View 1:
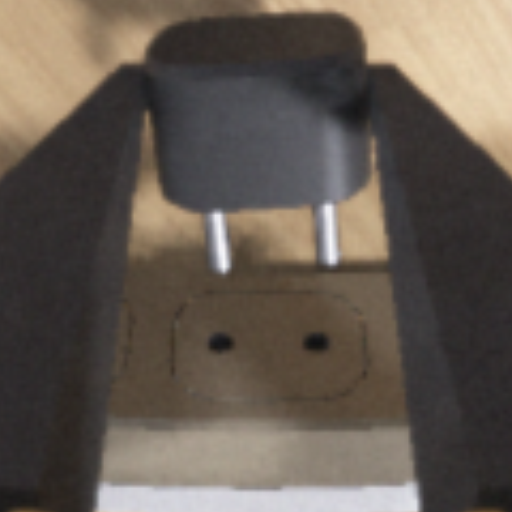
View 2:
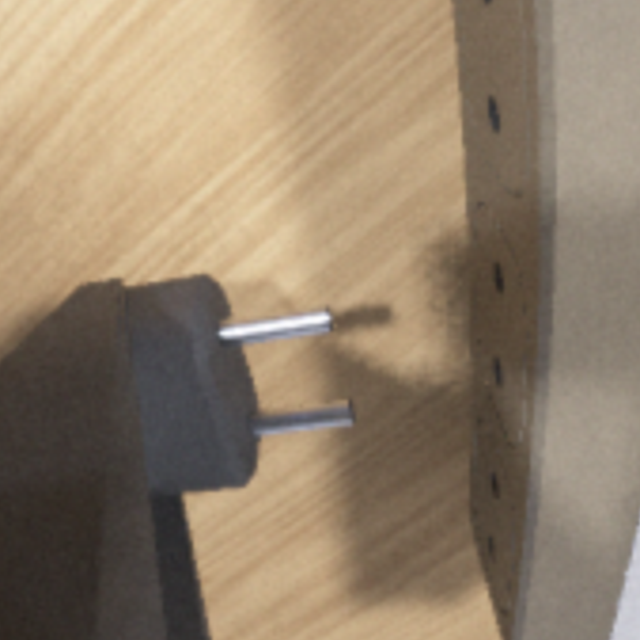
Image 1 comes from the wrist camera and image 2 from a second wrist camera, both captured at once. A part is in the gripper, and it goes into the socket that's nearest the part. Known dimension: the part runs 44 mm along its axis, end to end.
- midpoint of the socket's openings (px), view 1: (268, 343)
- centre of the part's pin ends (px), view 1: (274, 262)
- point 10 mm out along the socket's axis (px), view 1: (269, 308)
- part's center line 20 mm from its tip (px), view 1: (265, 166)
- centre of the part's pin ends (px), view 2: (343, 365)
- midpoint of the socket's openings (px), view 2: (498, 326)
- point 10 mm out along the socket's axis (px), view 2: (440, 336)
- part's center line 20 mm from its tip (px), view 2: (222, 383)
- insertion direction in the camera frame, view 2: [0.98, -0.16, -0.11]
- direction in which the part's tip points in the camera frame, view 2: [0.95, -0.15, -0.26]
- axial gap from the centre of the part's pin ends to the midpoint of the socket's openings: 26.7 mm
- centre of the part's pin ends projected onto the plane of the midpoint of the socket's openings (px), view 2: (506, 339)
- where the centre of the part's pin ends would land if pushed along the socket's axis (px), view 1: (272, 360)
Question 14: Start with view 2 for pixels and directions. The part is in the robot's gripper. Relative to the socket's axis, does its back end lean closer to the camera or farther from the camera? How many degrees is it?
8.8° farther
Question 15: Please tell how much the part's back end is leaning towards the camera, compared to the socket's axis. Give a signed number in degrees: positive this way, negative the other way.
-8.8
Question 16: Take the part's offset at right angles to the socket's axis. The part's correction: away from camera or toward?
Away from the camera.
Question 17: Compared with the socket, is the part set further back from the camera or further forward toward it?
Further forward
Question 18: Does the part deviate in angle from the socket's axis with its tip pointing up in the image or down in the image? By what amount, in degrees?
0.7° down
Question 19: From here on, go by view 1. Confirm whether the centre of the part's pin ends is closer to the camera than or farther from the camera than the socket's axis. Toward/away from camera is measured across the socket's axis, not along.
closer
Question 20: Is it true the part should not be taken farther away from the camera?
No
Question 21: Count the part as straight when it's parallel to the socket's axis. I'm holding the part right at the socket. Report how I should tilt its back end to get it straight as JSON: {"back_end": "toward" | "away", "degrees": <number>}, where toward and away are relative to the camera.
{"back_end": "toward", "degrees": 7.4}
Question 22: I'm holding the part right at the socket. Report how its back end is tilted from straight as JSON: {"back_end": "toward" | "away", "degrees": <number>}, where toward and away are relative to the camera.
{"back_end": "away", "degrees": 7.4}
